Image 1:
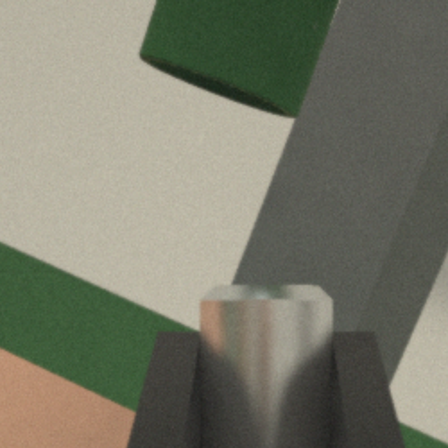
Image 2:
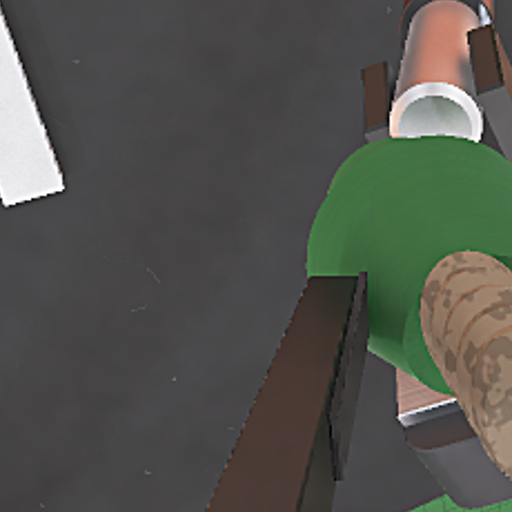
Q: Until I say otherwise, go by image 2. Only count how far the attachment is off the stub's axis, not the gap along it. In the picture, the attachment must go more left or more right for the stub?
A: More right
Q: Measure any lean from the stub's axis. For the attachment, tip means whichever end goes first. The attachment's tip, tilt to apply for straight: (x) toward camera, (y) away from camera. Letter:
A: x
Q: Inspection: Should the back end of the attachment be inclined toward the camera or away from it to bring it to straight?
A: The back end should be inclined 6° away from the camera.
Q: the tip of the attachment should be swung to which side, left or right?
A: right
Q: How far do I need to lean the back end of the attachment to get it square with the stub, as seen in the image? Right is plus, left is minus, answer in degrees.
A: -20°
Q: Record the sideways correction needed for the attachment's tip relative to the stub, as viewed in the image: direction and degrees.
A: Right, 20°
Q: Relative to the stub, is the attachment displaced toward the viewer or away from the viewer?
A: Away from the viewer
